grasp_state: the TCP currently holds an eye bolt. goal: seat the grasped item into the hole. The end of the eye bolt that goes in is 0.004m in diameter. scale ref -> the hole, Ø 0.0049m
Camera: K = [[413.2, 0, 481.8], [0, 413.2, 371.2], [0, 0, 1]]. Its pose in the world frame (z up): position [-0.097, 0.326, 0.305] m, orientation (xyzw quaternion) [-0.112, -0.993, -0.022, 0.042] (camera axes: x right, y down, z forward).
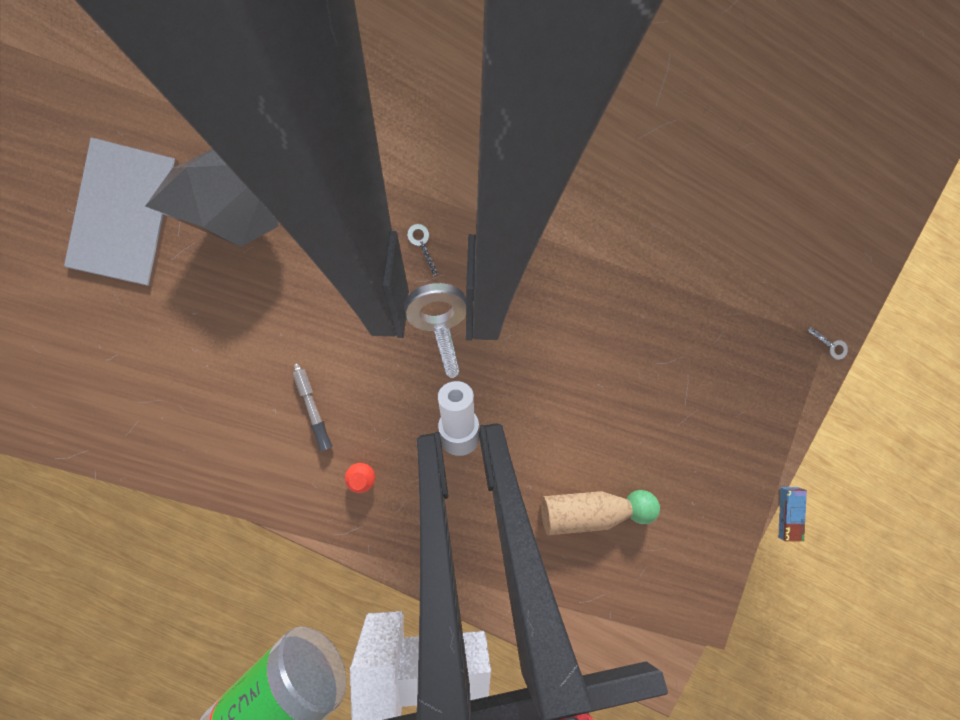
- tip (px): (452, 372)
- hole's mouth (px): (455, 395)
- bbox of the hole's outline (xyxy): [447, 388, 463, 401]
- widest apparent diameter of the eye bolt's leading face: 13 px
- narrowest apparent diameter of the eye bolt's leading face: 11 px
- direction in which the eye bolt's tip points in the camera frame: [0.06, 0.49, 0.87]
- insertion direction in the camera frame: [0.01, 0.60, 0.80]
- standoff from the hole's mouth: 9.8 mm
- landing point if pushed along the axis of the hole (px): (454, 390)
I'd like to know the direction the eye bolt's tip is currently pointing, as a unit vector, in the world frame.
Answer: [-0.02, 0.54, -0.84]
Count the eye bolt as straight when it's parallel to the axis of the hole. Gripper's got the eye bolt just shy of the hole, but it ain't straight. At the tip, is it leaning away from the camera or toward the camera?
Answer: Away
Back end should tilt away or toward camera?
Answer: away
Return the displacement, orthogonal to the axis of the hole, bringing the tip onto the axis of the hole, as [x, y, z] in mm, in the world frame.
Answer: [0.0, 1.4, 1.2]
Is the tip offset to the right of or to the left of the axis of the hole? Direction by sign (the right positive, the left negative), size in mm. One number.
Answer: -0.2
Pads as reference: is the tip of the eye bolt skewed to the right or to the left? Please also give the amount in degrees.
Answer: 6° right
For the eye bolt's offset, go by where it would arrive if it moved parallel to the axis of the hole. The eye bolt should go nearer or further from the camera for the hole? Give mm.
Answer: Nearer, 1.8 mm.
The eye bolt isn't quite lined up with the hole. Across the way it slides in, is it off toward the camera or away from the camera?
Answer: away
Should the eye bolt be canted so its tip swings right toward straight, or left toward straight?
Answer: Left
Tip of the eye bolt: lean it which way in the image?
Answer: Left
